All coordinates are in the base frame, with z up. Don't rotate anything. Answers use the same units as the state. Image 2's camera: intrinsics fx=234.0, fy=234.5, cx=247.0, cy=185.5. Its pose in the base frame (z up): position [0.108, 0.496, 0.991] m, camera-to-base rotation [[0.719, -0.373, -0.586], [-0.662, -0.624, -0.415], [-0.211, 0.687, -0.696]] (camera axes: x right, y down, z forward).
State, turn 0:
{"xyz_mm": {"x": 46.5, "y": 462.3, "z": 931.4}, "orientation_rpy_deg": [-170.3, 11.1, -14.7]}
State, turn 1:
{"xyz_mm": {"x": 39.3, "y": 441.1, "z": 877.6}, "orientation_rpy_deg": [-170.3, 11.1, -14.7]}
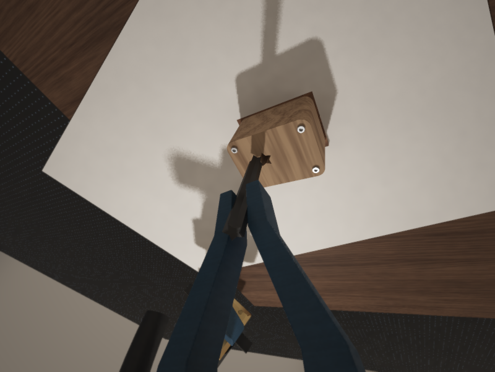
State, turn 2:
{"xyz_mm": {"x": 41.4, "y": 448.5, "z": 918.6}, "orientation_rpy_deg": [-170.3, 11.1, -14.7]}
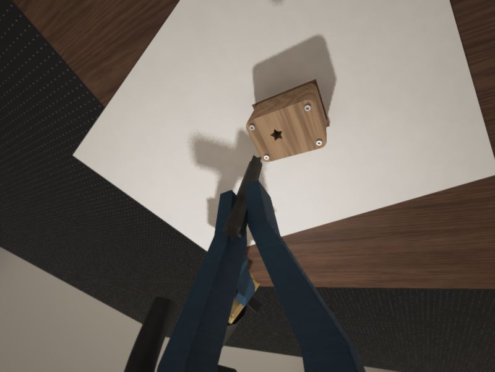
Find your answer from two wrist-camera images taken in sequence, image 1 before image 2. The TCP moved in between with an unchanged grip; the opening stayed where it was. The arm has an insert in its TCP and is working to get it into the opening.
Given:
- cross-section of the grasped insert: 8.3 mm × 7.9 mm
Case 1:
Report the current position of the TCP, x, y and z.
{"x": 41.4, "y": 448.5, "z": 918.6}
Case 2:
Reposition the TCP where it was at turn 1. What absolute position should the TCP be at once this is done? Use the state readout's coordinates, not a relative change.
{"x": 39.3, "y": 441.1, "z": 877.6}
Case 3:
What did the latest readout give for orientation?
[-170.3, 11.1, -14.7]
